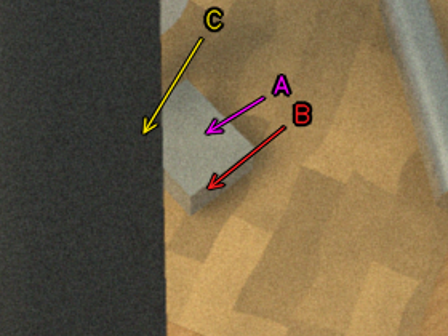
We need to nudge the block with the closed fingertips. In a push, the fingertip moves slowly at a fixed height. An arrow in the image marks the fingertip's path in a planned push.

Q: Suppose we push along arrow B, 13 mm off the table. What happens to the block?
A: It slides, and turns clockwise by about 45° (seen from above).
